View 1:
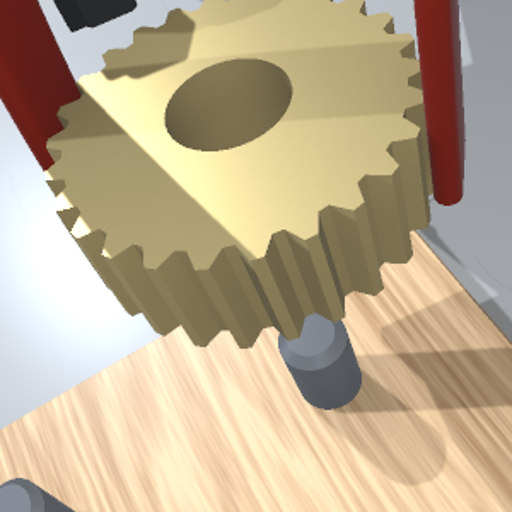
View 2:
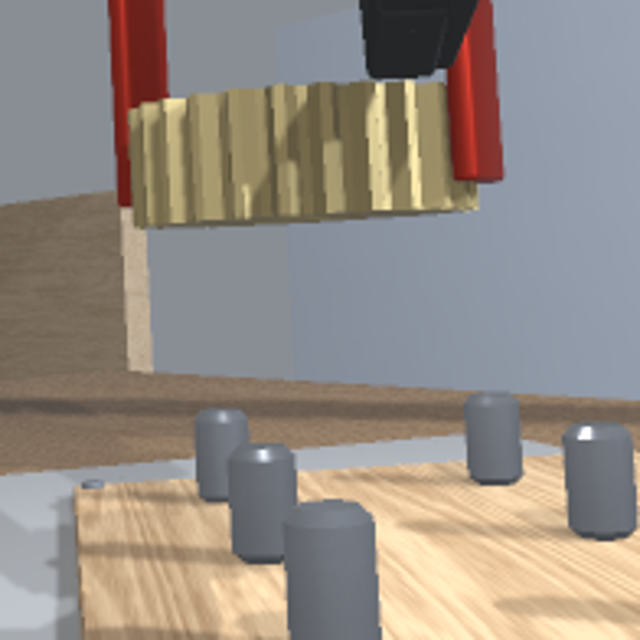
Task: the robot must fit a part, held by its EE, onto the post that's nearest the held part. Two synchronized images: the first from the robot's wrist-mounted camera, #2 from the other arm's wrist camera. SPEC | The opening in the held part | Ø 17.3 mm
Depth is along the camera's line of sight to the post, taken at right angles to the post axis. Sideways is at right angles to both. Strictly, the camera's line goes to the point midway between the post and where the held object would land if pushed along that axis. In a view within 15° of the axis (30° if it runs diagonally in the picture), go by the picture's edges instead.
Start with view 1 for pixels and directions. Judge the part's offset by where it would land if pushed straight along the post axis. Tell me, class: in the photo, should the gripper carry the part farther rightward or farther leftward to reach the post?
It should carry it farther leftward.
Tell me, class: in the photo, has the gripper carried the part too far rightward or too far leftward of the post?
It has carried it too far rightward.
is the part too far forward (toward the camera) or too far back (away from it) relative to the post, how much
too far forward, 1 mm
